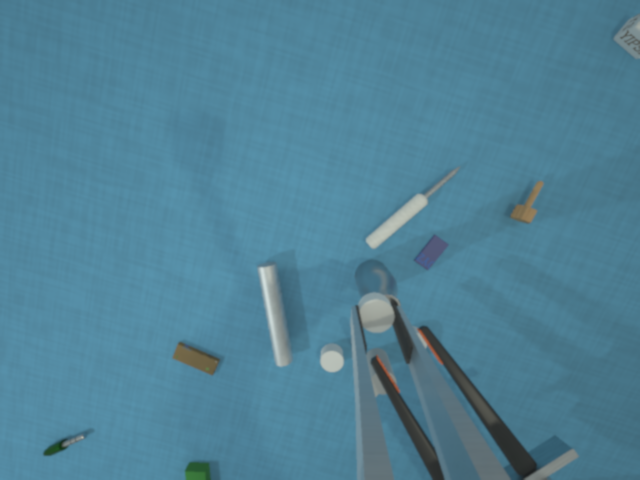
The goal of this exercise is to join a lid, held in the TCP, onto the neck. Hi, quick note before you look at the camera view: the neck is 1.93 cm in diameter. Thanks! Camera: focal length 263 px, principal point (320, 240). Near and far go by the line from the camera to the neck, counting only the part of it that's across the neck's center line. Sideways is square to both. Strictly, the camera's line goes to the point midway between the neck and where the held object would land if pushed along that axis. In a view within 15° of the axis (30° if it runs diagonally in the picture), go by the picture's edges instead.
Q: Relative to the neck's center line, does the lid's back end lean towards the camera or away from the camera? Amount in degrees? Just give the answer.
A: Towards, 3 degrees
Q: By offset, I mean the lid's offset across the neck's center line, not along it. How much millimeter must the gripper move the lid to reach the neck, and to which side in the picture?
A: 9 mm to the right
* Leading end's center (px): (374, 308)
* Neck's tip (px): (387, 307)
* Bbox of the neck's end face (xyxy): [373, 294, 401, 320]
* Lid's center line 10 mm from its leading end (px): (375, 314)
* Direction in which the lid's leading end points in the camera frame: [0.10, -0.14, 0.98]
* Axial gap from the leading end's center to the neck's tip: 1 mm
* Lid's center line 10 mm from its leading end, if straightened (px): (376, 314)
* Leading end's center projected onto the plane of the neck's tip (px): (374, 307)
